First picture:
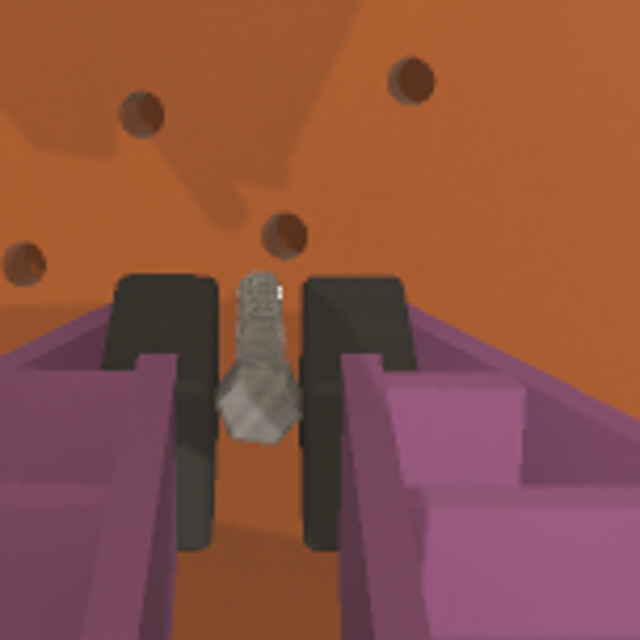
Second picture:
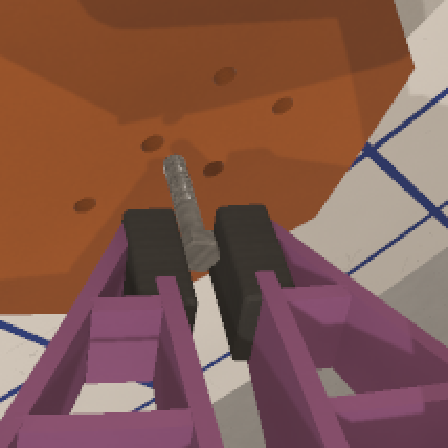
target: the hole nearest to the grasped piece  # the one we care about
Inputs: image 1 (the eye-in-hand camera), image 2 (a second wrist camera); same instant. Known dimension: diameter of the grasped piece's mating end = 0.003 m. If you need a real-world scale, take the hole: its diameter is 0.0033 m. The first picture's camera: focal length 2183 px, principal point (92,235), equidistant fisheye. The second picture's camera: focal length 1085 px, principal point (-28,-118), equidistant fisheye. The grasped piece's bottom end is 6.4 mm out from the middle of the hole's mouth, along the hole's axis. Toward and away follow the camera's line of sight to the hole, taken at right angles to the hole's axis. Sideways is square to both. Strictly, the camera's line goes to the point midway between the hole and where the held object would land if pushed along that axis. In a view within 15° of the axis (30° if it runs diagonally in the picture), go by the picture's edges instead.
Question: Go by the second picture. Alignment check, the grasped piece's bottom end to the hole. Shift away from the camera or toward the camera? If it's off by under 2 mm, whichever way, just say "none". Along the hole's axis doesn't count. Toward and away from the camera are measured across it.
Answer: away

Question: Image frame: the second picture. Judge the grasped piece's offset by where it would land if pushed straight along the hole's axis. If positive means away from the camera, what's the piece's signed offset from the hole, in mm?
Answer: -3 mm

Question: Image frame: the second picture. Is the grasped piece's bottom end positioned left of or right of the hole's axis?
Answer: right

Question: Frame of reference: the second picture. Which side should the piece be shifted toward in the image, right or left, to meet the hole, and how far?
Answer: Left, 1 mm

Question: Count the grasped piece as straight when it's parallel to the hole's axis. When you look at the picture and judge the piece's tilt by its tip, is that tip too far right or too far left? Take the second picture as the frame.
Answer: The tip is too far right.

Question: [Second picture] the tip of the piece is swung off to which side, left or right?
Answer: right

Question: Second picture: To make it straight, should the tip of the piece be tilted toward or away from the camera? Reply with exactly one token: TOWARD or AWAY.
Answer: TOWARD

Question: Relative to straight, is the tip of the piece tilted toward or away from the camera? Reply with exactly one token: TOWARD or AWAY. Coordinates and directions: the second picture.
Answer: AWAY

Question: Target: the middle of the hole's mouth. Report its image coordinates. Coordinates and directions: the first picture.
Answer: (284,236)

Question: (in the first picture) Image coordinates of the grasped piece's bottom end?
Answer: (260,290)

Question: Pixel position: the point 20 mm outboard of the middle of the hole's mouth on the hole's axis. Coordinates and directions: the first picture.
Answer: (220,267)

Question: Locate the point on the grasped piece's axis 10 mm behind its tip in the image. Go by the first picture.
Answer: (259,347)

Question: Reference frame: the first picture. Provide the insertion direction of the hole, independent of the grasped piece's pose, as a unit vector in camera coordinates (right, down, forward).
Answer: [0.28, -0.10, 0.96]

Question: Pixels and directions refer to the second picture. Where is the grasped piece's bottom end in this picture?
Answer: (173,163)

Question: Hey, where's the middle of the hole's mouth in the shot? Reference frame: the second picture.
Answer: (152,143)

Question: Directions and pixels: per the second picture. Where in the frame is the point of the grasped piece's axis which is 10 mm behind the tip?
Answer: (186,209)

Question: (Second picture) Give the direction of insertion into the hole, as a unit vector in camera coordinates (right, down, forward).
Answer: [-0.21, -0.55, 0.81]

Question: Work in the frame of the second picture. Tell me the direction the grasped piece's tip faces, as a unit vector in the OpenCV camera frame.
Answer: [0.00, -0.35, 0.94]

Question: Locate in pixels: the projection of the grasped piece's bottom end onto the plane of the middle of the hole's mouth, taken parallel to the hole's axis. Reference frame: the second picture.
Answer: (157,127)

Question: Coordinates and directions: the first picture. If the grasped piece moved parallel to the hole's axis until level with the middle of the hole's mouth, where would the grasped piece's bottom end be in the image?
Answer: (279,279)

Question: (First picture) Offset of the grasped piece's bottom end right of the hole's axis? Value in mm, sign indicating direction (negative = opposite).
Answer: 0

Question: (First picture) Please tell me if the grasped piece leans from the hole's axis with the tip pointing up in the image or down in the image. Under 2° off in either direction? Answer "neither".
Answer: up

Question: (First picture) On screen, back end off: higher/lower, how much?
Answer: Lower, 13.9°
